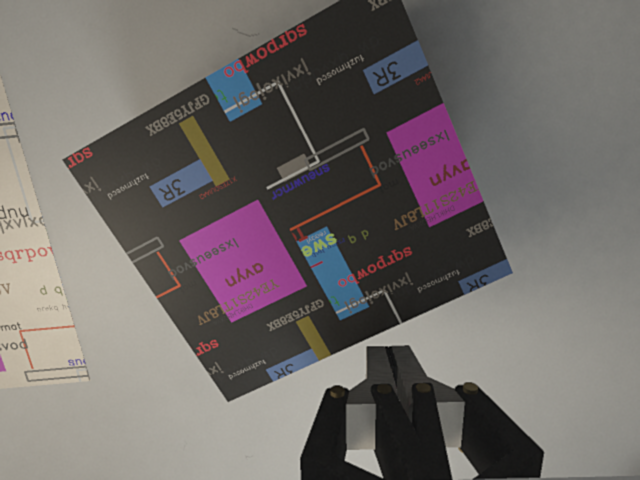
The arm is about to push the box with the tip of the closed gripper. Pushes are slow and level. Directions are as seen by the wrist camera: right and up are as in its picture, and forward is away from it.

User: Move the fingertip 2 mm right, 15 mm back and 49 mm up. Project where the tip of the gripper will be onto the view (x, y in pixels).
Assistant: (400, 242)

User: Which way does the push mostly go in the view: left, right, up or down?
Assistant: up

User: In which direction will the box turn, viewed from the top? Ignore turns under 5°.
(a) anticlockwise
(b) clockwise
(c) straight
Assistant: a

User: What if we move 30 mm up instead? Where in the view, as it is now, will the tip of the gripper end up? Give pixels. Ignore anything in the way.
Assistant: (387, 290)

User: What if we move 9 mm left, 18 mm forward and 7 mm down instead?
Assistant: (360, 369)
